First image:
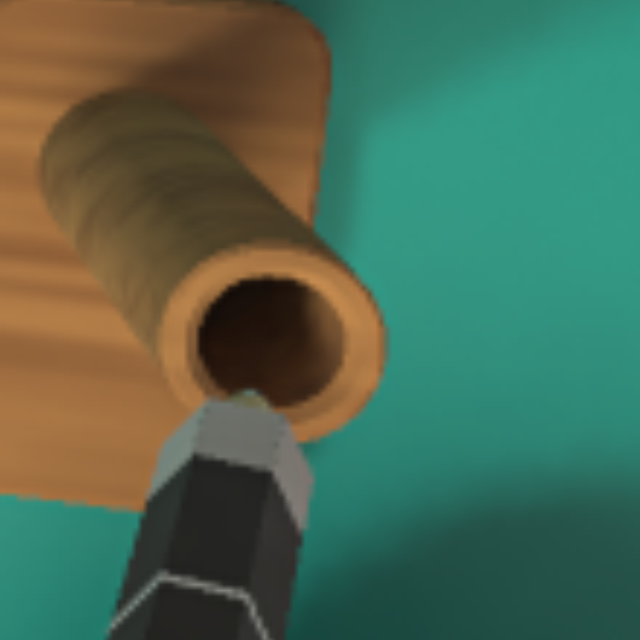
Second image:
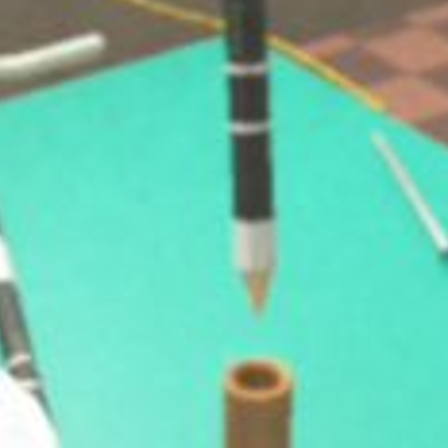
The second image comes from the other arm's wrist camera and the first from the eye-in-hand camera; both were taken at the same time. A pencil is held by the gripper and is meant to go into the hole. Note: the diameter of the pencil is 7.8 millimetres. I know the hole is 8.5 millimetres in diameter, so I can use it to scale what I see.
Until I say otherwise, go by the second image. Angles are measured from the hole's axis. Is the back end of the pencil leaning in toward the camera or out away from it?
away
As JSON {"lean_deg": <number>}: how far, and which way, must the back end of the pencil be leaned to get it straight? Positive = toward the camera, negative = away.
{"lean_deg": 16}
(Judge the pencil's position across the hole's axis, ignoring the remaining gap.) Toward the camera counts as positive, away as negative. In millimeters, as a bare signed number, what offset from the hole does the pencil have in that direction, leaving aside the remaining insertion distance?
-3.2
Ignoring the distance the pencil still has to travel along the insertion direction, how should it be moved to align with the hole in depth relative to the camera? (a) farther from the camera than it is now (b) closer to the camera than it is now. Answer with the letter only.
b
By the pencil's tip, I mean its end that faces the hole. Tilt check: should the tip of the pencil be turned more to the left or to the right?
left
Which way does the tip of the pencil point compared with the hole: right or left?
Right
